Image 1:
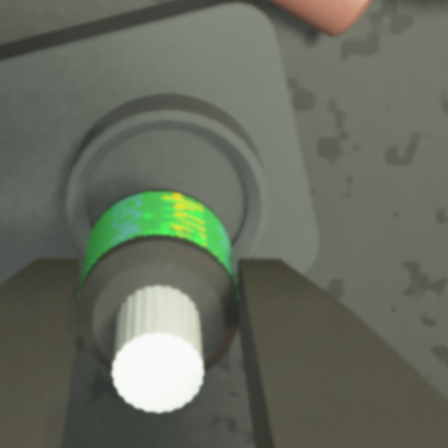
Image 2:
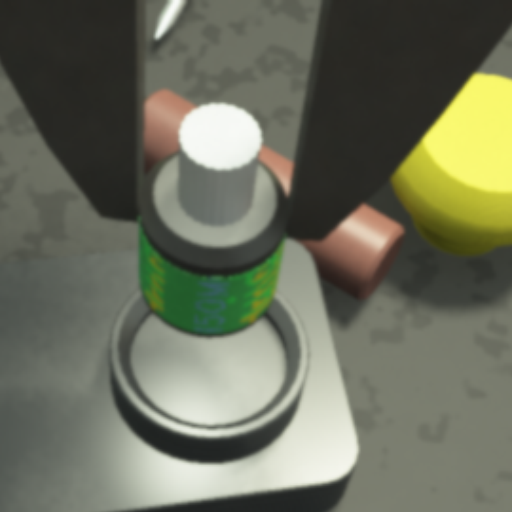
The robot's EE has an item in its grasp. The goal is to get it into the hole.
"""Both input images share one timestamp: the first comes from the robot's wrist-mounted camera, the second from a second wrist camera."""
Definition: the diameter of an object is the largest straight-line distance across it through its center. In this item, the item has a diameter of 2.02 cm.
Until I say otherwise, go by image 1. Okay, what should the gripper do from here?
It's lined up and straight, so slide it straight in.
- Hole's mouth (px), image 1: [167, 210]
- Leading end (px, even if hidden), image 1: [158, 250]
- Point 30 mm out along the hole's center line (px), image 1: [169, 295]
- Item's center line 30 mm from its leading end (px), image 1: [158, 355]
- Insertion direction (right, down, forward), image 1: [0.00, -0.40, 0.92]
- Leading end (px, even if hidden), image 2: [207, 286]
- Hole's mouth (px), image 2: [210, 348]
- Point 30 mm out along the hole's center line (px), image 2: [221, 239]
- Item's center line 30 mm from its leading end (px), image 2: [218, 156]
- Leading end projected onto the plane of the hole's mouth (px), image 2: [202, 343]
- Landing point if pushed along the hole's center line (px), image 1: [158, 206]
